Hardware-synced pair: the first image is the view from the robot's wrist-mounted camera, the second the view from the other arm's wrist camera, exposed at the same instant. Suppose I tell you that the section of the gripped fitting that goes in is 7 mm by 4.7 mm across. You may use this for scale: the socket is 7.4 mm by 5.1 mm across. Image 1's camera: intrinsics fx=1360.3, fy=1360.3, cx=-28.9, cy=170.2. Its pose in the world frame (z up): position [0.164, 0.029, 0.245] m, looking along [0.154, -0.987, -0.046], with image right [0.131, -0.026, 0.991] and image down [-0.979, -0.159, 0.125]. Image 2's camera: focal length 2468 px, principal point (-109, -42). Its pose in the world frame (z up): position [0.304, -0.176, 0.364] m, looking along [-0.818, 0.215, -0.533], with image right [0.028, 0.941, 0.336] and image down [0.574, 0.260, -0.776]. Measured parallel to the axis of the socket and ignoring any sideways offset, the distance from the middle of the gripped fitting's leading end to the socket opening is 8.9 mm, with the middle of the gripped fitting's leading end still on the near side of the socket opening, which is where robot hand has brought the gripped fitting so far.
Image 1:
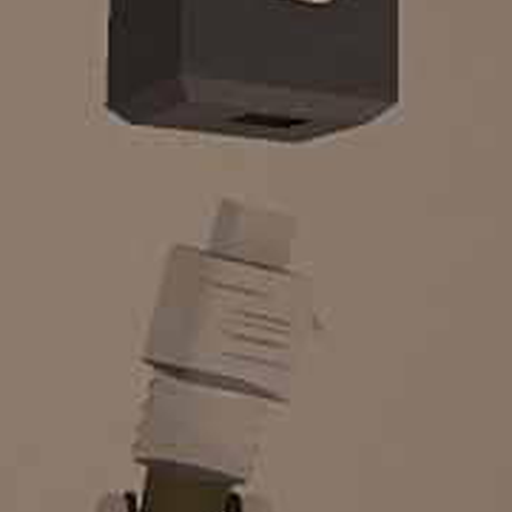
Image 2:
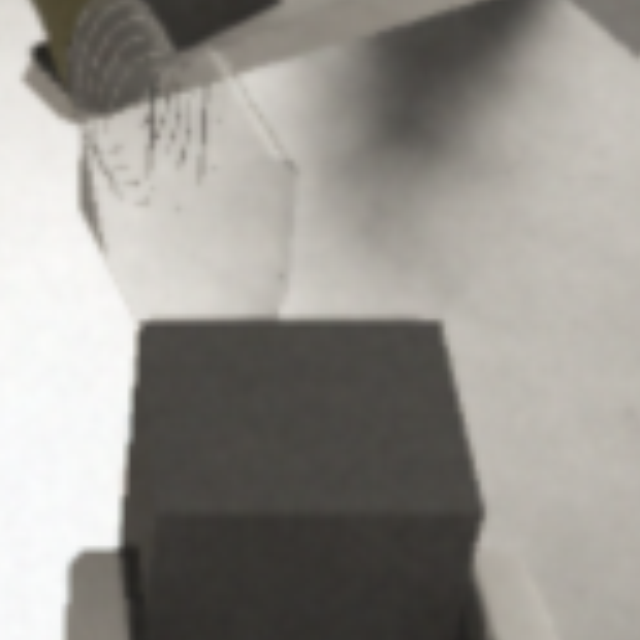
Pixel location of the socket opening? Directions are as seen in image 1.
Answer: (267, 121)

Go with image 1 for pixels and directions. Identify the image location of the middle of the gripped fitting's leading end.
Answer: (259, 208)

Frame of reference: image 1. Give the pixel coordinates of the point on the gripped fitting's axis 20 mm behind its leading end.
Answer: (211, 391)

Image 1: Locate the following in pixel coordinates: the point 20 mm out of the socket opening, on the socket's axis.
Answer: (264, 312)

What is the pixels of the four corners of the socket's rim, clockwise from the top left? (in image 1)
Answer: (223, 121), (248, 113), (311, 120), (285, 128)

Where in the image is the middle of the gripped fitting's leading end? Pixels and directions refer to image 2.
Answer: (246, 304)

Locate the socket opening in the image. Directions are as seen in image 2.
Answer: (304, 418)

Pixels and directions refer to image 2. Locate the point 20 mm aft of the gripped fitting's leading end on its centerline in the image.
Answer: (147, 129)

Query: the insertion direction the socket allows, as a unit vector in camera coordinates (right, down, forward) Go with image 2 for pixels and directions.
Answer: [0.00, 0.64, -0.77]

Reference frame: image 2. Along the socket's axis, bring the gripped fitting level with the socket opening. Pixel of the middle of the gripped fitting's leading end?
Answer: (261, 410)

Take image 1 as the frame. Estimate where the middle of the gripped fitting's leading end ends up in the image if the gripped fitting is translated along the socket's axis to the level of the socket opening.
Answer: (260, 126)

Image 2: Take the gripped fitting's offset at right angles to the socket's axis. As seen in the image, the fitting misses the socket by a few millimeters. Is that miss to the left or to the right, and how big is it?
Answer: To the left, 2 mm

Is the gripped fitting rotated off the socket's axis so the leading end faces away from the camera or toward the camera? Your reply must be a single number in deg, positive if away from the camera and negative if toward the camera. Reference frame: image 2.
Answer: -5

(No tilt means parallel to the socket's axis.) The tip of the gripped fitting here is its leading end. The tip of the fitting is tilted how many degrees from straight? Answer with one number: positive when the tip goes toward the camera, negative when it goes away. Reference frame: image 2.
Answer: +5°

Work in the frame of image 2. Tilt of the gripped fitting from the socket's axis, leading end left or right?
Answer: right

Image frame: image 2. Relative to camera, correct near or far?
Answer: Far

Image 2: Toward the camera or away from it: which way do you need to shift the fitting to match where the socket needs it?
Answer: Away

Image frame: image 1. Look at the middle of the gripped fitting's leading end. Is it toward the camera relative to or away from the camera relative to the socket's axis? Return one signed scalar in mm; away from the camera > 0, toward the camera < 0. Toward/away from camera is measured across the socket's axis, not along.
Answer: 3

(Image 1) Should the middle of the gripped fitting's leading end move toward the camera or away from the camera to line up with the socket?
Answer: toward
